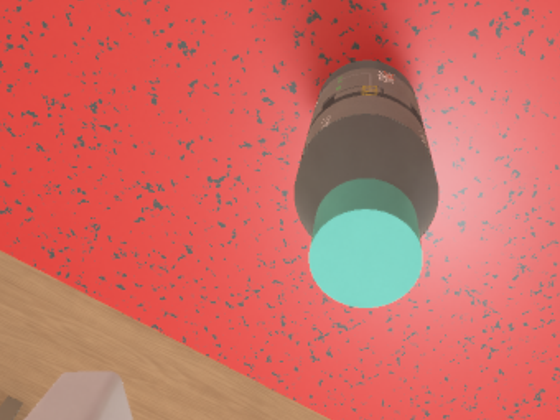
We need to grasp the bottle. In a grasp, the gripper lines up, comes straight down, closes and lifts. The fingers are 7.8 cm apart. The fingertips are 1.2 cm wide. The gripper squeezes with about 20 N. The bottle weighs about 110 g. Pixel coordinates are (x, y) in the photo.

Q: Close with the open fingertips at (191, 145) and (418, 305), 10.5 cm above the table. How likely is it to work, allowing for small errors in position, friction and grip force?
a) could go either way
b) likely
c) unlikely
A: a
